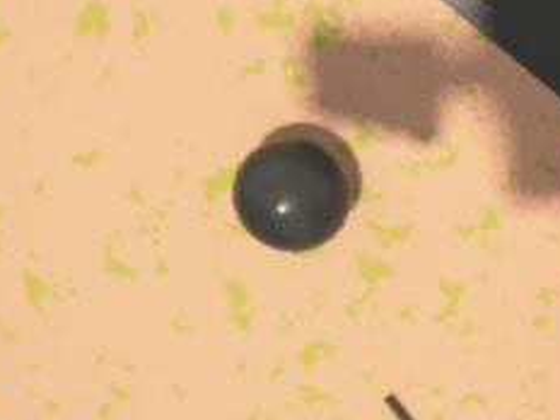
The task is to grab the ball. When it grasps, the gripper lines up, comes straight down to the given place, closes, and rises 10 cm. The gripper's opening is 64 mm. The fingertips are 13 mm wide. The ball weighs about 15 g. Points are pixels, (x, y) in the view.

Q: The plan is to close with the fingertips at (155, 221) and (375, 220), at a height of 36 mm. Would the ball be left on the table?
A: Yes.
